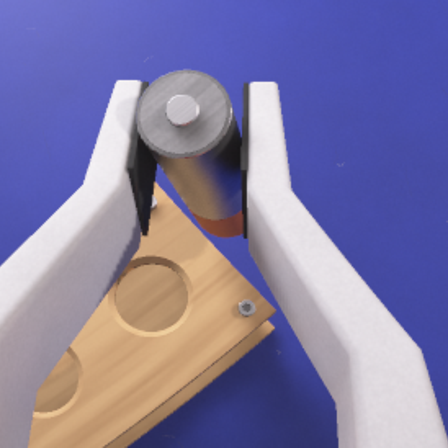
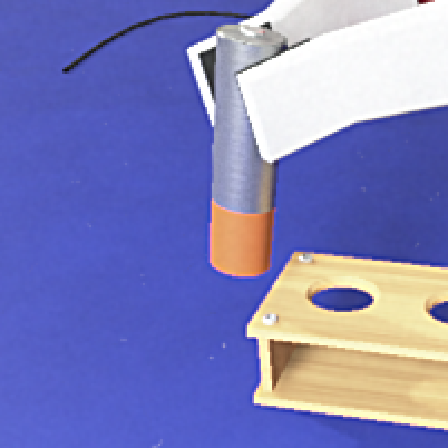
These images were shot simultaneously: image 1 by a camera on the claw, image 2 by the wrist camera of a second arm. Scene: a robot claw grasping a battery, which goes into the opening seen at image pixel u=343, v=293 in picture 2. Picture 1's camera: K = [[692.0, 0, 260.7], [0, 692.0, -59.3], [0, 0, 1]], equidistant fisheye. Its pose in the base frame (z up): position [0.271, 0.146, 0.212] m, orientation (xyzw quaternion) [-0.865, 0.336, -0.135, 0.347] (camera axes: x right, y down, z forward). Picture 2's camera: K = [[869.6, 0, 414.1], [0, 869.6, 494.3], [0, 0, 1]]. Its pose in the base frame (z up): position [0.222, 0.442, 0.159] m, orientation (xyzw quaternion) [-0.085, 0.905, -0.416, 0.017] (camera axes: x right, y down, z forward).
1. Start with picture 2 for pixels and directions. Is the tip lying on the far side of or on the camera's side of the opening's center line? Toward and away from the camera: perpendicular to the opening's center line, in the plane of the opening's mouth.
Far side

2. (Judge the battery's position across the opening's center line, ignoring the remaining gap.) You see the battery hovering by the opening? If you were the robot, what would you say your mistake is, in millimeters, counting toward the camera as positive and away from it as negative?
-5.4 mm

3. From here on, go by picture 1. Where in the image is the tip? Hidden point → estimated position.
(227, 205)

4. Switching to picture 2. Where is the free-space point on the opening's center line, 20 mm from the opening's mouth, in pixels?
(342, 233)

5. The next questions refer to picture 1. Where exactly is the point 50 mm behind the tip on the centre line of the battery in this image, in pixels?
(196, 140)

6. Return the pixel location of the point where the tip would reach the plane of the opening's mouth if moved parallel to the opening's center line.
(228, 216)

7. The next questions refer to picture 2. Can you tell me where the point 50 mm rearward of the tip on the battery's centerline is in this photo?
(249, 94)

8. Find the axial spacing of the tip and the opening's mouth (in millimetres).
8.4 mm

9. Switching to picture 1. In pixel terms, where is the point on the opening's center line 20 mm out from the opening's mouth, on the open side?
(138, 275)

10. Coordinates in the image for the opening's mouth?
(150, 295)

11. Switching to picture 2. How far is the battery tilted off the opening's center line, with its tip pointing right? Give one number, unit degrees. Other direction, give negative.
-8

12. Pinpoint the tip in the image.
(240, 263)

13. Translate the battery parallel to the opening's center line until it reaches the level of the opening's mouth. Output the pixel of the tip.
(243, 287)

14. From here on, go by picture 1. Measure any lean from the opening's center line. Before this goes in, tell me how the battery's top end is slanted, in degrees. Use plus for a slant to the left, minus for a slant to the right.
+7°

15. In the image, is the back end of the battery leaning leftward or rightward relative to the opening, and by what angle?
Leftward, 7°
